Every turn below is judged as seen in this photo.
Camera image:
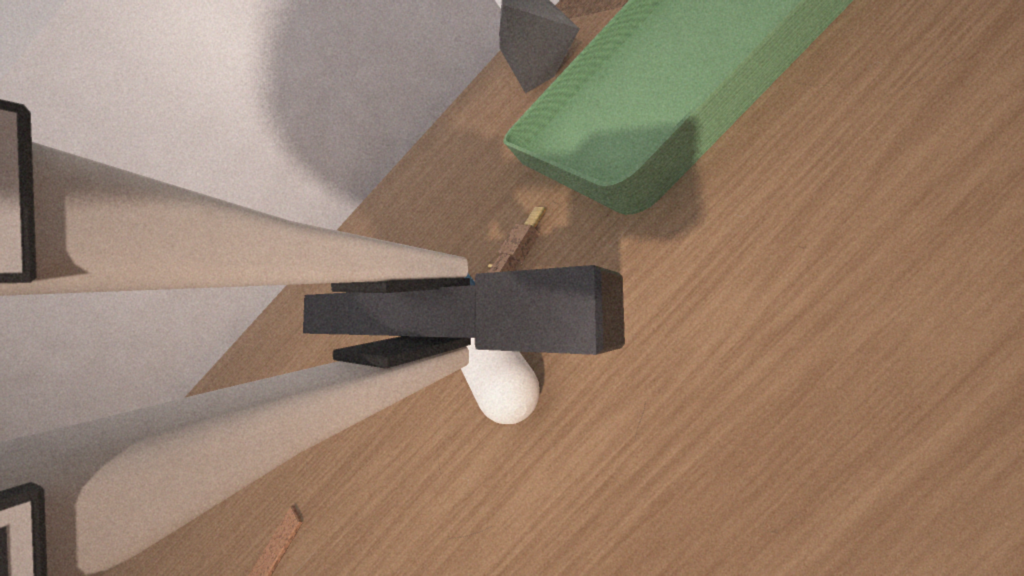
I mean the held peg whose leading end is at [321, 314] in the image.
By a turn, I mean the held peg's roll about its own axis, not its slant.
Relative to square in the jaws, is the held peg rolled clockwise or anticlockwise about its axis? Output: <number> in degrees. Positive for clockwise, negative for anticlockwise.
6
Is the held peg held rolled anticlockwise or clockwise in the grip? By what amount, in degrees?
Clockwise, 6°
